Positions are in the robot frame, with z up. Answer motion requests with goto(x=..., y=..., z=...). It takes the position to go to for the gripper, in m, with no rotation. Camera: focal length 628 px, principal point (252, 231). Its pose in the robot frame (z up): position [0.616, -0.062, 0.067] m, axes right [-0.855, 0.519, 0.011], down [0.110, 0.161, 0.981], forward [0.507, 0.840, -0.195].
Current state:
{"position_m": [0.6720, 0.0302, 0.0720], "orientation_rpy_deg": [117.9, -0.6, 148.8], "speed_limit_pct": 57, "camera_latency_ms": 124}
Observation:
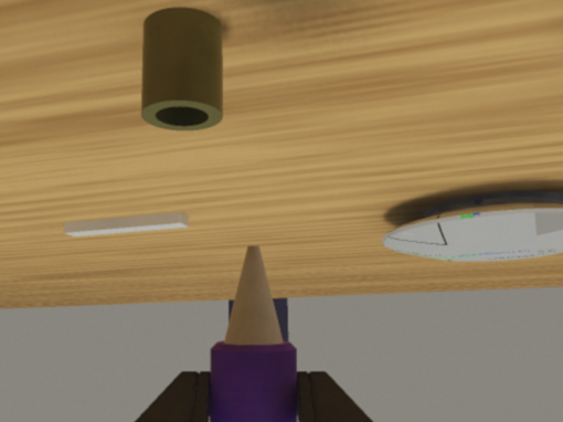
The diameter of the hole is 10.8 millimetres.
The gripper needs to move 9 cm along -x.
goto(x=0.5820, y=0.0302, z=0.0720)
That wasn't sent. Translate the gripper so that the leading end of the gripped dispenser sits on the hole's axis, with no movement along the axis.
goto(x=0.6923, y=0.0365, z=0.0720)
